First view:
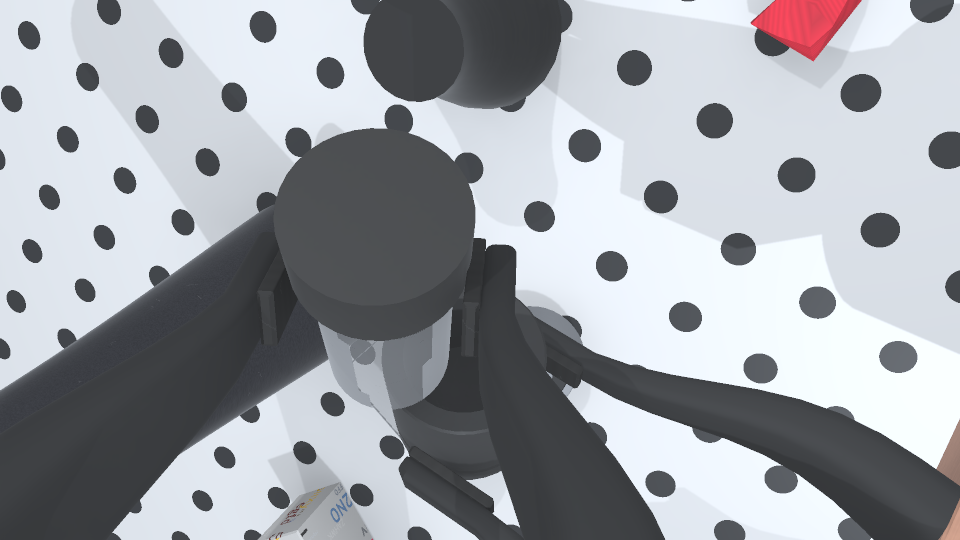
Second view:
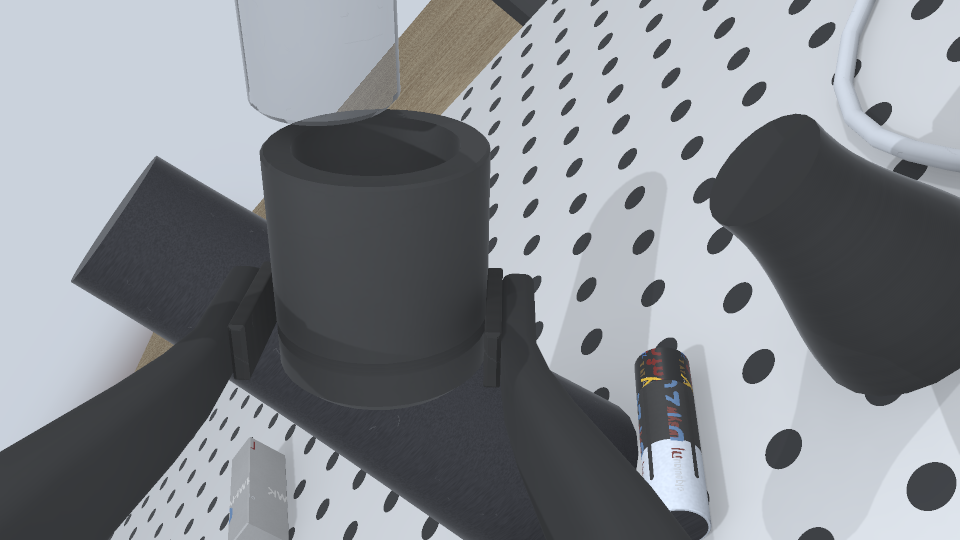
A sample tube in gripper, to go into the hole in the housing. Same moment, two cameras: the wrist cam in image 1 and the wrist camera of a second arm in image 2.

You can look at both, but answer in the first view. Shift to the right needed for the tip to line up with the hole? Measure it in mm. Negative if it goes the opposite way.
13

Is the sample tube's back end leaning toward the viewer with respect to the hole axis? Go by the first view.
Yes

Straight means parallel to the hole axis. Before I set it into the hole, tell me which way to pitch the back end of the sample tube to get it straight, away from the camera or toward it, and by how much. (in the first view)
Away from the camera by 3°

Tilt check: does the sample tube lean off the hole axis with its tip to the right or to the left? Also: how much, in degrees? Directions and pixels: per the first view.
3 deg left

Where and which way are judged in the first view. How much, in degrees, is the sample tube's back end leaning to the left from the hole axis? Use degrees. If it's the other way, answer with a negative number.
-3
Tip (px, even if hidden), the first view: [389, 354]
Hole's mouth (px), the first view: [464, 353]
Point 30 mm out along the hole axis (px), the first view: [461, 274]
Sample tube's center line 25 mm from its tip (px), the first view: [383, 296]
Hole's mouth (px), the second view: [376, 144]
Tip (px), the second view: [325, 99]
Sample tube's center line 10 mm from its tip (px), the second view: [318, 24]
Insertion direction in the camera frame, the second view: [-0.02, 0.88, 0.47]
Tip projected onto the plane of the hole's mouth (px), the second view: [326, 117]
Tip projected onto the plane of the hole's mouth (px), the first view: [390, 359]

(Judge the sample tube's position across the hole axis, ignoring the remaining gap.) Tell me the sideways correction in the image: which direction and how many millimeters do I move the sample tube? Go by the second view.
Right, 6 mm
